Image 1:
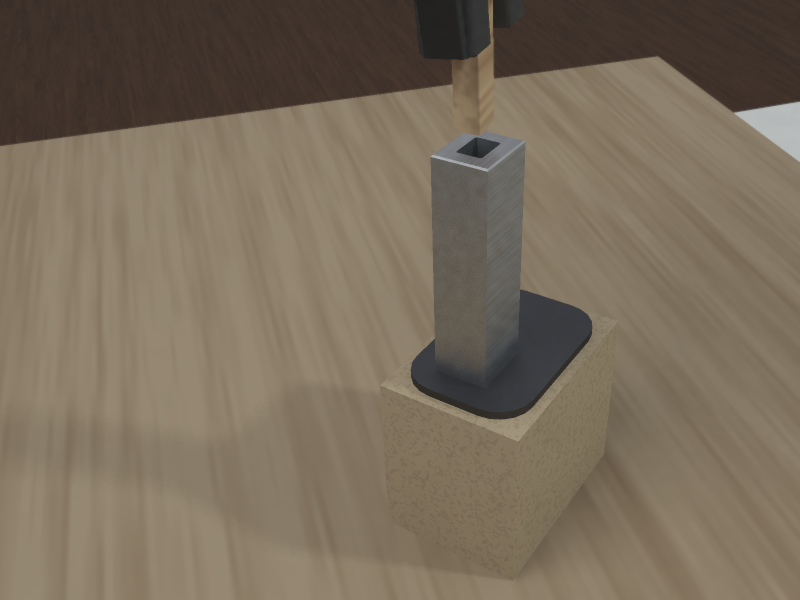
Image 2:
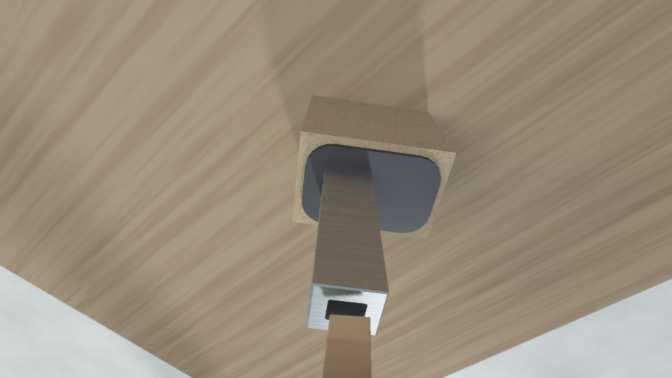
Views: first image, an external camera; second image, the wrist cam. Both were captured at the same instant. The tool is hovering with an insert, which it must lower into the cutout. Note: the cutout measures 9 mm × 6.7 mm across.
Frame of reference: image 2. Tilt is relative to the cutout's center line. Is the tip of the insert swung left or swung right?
It's swung right.
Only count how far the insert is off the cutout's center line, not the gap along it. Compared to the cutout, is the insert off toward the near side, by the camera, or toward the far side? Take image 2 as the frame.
Toward the near side, 1.3 mm.
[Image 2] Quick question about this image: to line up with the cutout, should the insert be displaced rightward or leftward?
It should be displaced leftward.
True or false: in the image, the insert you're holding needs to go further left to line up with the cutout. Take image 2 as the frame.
True
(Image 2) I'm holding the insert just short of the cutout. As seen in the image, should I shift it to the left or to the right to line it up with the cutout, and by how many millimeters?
To the left, 0.8 mm
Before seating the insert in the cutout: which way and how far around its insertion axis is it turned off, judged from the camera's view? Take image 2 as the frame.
counterclockwise 8°
